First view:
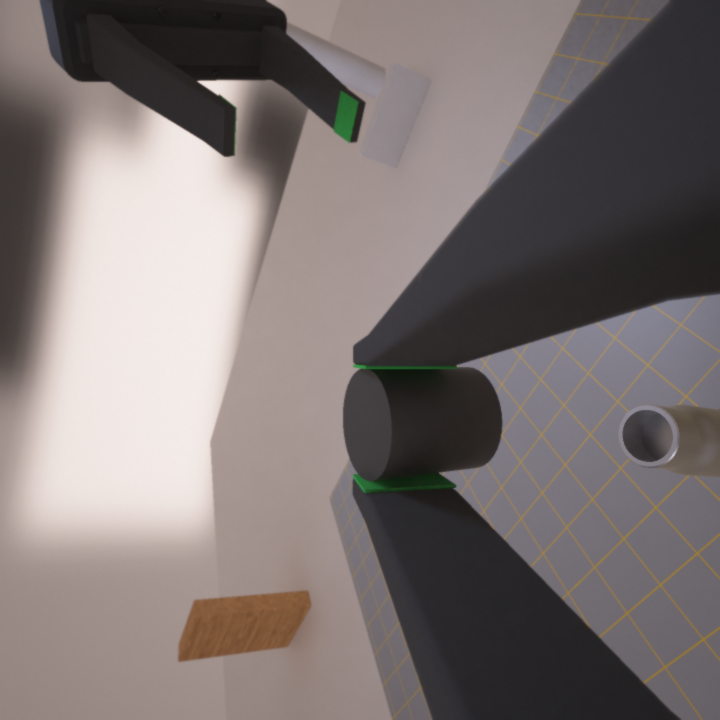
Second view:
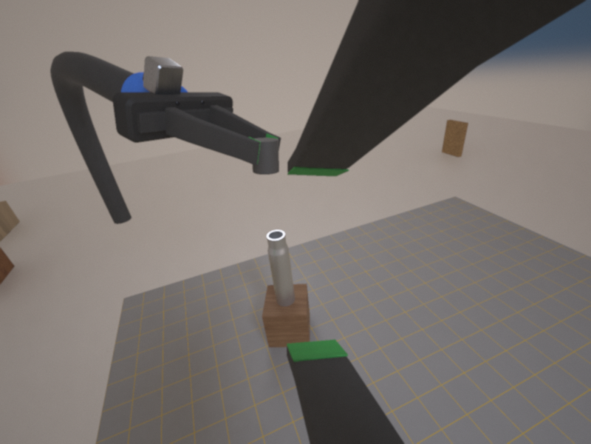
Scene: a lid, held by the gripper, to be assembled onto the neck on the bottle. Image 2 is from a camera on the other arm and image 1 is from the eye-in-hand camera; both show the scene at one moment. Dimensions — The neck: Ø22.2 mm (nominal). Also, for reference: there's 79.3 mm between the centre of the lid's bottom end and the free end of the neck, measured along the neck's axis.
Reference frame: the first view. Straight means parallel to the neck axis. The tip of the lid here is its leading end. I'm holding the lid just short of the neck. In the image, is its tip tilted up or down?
Up
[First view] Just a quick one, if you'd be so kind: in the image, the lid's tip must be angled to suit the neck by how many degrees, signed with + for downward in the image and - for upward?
+8°
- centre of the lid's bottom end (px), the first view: (468, 416)
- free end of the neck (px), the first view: (646, 435)
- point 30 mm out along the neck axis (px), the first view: (588, 429)
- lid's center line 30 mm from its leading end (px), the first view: (371, 423)
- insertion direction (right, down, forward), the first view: [0.88, 0.14, 0.45]
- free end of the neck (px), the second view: (275, 235)
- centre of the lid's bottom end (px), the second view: (266, 171)
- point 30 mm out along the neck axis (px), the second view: (272, 212)
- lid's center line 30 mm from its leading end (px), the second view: (264, 141)
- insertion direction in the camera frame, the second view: [0.09, 0.86, 0.51]
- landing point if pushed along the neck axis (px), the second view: (275, 235)
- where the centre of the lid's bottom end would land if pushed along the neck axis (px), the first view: (646, 435)
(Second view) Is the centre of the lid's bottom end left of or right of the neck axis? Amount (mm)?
0.0 mm
